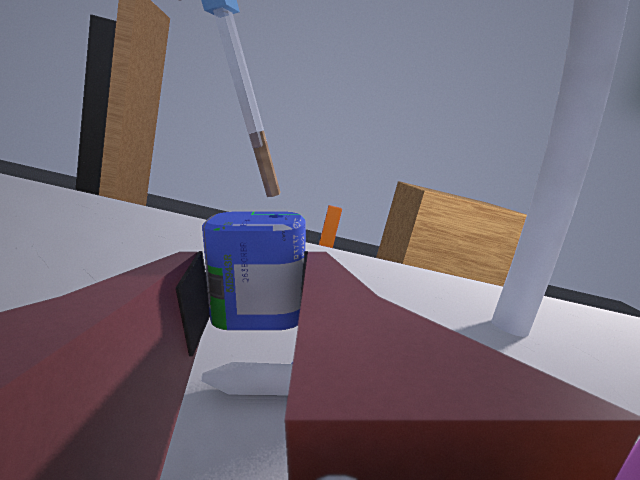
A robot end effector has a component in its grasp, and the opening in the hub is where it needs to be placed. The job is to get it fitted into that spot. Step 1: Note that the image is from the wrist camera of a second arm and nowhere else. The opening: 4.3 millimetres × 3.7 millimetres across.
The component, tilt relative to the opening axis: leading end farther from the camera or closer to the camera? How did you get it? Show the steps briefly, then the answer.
If it were straight, the component would be seen about 81° from end-on
It's seen about 77° from end-on
Its tail end leans 81 - 77 = 4° closer to the camera, so its leading end points farther from the camera
=> farther
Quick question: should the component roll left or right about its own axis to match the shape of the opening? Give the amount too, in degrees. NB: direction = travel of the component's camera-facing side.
Can't tell exactly from this view: somewhere between 7° left and 25° right. A closer look or another angle would help.
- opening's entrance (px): (275, 216)
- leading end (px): (273, 195)
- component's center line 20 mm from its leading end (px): (250, 111)
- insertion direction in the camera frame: [0.00, 0.96, 0.27]
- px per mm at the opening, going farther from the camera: 0.8
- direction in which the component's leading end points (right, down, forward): [0.22, 0.90, 0.37]
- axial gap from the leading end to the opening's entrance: 5.1 mm
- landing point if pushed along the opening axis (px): (274, 215)
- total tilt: 14°
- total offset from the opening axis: 1.1 mm
